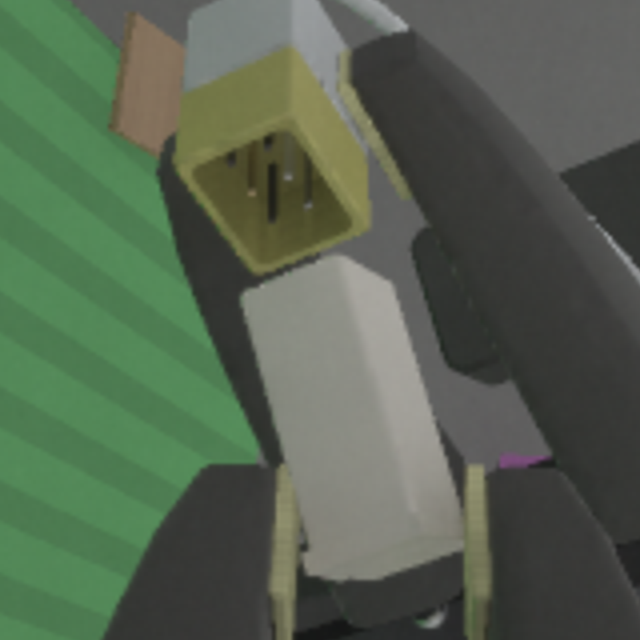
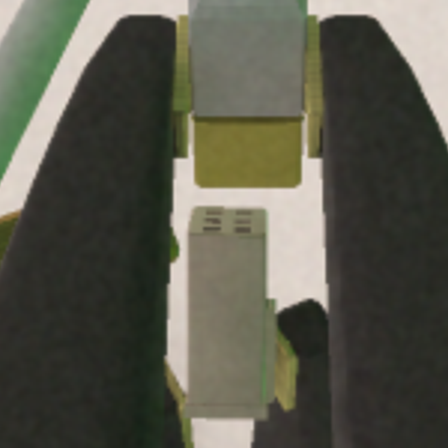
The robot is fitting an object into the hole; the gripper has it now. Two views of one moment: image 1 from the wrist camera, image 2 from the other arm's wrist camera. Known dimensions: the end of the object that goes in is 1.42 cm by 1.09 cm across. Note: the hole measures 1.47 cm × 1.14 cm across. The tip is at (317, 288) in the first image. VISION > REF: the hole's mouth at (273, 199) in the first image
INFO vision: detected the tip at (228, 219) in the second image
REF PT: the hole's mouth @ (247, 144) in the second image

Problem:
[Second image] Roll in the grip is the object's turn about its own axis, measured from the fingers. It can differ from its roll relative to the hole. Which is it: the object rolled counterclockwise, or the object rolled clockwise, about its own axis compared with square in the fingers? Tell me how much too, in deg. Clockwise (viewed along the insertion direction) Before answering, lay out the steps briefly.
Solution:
Across its tip, its midline runs from (188, 219) to (267, 220)
Square in the fingers, that would run from (191, 223) to (264, 216)
So it's rolled about 22° counterclockwise
=> counterclockwise, 22 degrees
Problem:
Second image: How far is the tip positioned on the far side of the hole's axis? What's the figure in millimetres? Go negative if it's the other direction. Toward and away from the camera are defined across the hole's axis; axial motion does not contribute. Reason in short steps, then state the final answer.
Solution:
The second image: tip at (228, 219), hole at (247, 144)
The first image: tip at (317, 288), hole at (273, 199)
Let g be the gap along the axis, d the offset away from the second image's camera, and s the offset to the right in the second image
s ≈ -2.8 mm
In the second image it looks 10.6 mm out along the axis: 0.72 g - 0.69 d - 0.01 s = 10.6
In the first image it looks 4.4 mm across the axis (right is positive): -0.49 d - 0.87 s = 4.4
Solving: g = 10.8 mm, d = -4.0 mm
=> -4.0
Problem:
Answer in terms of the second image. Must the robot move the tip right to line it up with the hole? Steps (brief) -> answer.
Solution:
Tip at (228, 219), hole at (247, 144)
Gap along the axis ≈ 10.9 mm
Pushed straight in, it lands at (227, 164)
Its miss has a component of 20.8 px left
Scale that way ≈ 7.46 px/mm
Offset = 20.8 / 7.46 = 2.8 mm
=> yes
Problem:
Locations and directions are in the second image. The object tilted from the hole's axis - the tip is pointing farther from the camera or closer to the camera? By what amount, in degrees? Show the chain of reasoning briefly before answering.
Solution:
Tip at (228, 219)
20 mm back along its center line: (227, 351)
If it were straight, that would be at (229, 307)
The difference has a component of 55.6 px closer to the camera
At about 5.33 px/mm, that's 55.6 / 5.33 = 10.4 mm
Its tail end leans asin(10.4 / 20) = 31° that way, so its tip points farther from the camera
=> farther, 31 degrees
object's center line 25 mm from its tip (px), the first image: (389, 536)
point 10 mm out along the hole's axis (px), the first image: (272, 265)
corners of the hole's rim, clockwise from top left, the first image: (186, 170), (288, 125), (357, 227), (259, 268)
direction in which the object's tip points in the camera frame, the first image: [-0.27, -0.91, 0.30]
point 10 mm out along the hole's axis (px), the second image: (247, 195)
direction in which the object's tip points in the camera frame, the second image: [0.01, -1.00, -0.03]
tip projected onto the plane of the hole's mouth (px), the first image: (316, 216)
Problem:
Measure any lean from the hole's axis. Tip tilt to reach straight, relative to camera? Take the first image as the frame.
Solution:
28° away from the camera.
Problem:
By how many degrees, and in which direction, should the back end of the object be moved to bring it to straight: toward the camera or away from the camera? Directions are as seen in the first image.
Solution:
28°, toward the camera
